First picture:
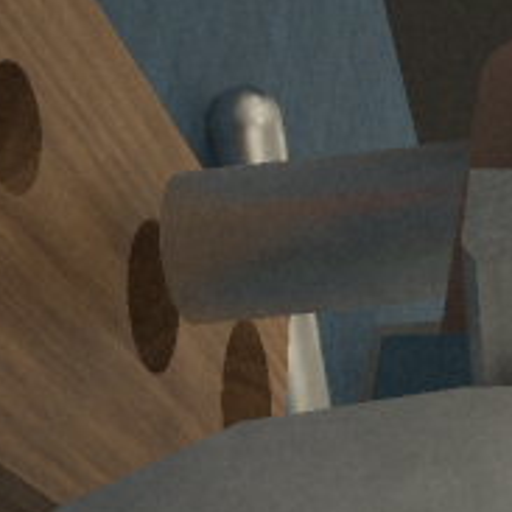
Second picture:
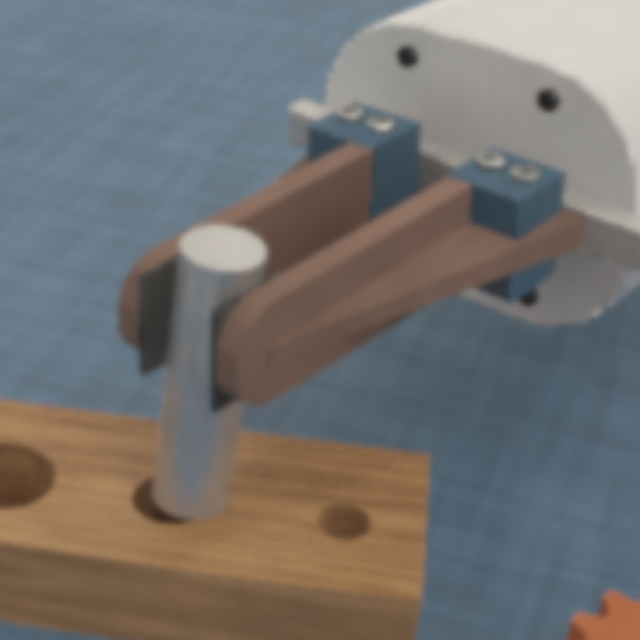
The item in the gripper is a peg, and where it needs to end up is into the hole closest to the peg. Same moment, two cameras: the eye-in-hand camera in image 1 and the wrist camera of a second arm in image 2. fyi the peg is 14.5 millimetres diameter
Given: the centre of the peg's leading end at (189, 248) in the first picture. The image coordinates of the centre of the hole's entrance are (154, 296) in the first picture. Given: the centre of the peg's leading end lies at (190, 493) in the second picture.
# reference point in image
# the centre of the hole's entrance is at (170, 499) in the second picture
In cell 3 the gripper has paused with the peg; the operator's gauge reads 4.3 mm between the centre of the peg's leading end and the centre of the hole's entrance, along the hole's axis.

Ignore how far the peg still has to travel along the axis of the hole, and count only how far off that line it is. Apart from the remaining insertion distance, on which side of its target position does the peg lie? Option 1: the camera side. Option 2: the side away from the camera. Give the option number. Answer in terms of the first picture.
1

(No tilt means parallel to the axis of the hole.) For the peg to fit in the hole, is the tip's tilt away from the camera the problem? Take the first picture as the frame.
Yes

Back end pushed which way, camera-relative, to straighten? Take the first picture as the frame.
Away from the camera.

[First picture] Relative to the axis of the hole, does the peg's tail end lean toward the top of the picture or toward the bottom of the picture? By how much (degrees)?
Up, 2.5 deg

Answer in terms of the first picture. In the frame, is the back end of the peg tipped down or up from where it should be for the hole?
up

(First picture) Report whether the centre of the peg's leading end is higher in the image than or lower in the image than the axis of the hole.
Higher

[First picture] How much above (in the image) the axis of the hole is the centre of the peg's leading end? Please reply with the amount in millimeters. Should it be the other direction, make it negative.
4.3
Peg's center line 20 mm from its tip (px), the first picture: (397, 226)
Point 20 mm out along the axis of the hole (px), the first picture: (362, 283)
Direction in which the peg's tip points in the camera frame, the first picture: [-0.99, 0.10, 0.08]
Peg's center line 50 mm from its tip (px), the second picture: (220, 267)
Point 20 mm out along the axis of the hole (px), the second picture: (174, 414)
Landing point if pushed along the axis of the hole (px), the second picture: (189, 511)
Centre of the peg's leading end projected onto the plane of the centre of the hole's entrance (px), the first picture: (143, 251)
